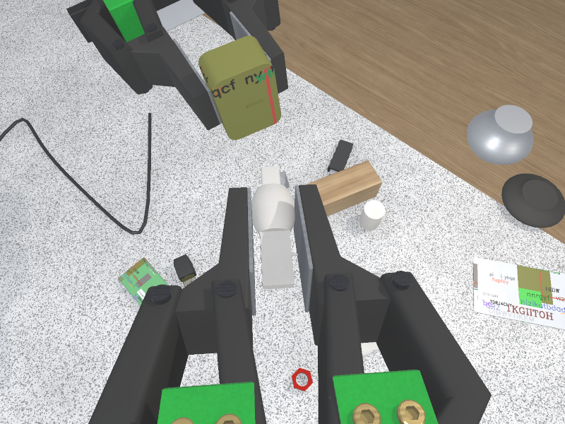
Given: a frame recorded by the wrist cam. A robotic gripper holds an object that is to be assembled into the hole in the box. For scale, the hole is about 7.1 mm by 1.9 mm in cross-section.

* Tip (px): (269, 167)
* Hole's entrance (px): (254, 103)
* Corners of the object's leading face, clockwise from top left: (260, 166), (279, 165), (279, 168), (260, 169)
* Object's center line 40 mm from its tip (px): (277, 271)
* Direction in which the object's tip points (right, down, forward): [-0.07, -0.84, 0.53]
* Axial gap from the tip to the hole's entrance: 29.5 mm
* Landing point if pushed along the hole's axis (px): (240, 110)
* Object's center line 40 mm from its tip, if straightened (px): (319, 264)
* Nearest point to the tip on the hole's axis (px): (285, 160)
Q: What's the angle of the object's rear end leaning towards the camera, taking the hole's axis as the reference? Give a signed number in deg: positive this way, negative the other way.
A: 9
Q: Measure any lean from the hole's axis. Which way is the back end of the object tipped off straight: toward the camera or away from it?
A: The back end is tipped toward the camera.
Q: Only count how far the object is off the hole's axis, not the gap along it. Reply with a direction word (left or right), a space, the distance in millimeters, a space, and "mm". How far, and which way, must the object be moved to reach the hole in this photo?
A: right 6.0 mm
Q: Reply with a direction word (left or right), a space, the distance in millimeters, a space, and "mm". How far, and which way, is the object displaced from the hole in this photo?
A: left 6.0 mm
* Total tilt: 20°
